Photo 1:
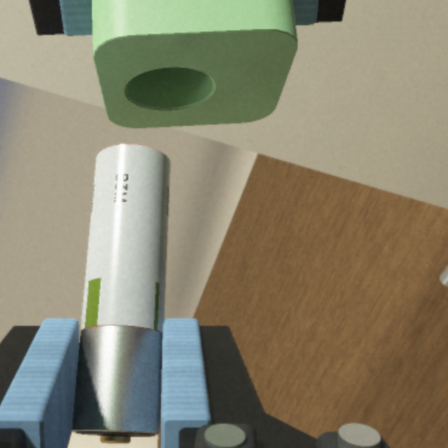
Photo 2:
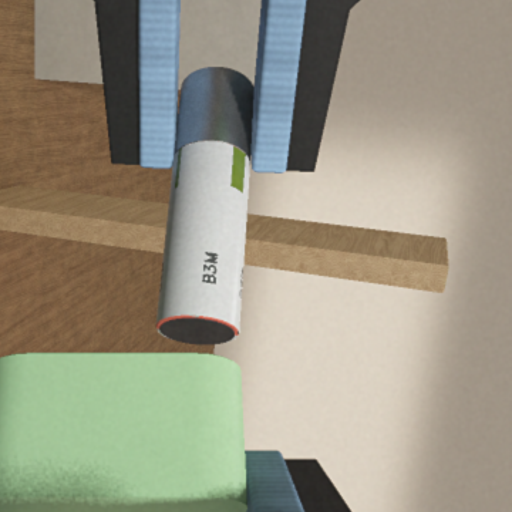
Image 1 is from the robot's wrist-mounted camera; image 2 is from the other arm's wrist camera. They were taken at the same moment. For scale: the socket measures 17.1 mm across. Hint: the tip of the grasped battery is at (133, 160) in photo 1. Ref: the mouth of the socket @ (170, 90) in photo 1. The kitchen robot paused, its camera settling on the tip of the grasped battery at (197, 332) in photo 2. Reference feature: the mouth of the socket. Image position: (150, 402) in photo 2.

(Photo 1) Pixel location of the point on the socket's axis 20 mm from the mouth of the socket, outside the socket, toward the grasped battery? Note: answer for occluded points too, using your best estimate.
(176, 187)

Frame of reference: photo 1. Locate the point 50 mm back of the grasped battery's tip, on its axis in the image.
(115, 434)

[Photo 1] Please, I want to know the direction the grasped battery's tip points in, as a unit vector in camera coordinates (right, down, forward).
[0.03, -0.93, 0.37]

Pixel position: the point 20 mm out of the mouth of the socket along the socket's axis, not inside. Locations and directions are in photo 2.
(151, 292)

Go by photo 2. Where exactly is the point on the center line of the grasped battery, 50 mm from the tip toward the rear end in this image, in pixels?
(217, 90)

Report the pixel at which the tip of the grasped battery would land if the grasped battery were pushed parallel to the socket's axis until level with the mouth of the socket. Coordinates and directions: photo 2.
(198, 407)

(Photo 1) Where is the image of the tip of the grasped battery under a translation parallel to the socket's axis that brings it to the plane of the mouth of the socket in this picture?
(131, 97)

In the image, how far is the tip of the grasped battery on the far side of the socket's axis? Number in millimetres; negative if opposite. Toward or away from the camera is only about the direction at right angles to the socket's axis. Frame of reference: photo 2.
+2.1

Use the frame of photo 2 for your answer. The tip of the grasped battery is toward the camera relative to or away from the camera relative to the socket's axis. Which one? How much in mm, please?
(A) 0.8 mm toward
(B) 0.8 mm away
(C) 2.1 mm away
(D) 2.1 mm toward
C

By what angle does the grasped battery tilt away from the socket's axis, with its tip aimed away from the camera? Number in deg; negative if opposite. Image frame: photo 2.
+6

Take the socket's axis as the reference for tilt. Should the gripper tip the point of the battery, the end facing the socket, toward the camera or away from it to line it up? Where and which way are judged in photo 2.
Toward the camera

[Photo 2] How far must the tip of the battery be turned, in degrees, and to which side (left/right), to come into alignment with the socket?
5 degrees, right

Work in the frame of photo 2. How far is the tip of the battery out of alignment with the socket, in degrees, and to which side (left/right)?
5 degrees, left

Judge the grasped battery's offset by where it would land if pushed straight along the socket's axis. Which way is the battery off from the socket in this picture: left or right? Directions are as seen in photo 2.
right

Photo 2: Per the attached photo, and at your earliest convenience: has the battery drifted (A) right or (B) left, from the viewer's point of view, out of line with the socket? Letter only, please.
A
